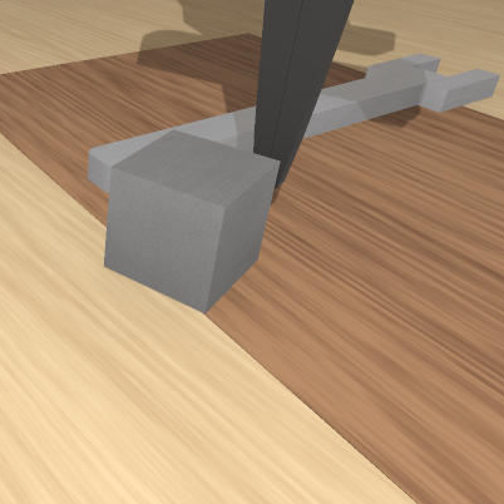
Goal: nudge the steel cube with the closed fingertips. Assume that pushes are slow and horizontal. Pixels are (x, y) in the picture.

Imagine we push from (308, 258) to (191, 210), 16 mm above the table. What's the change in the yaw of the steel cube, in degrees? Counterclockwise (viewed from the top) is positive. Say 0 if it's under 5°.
23
